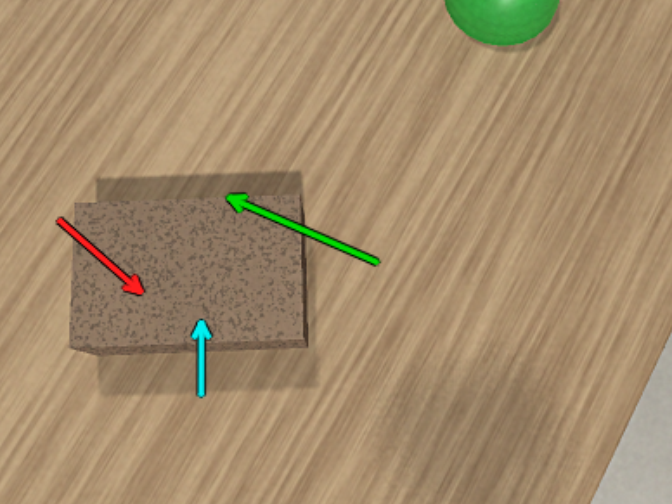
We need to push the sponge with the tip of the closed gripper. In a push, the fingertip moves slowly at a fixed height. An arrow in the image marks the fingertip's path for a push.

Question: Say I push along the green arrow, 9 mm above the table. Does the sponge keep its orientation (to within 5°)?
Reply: No
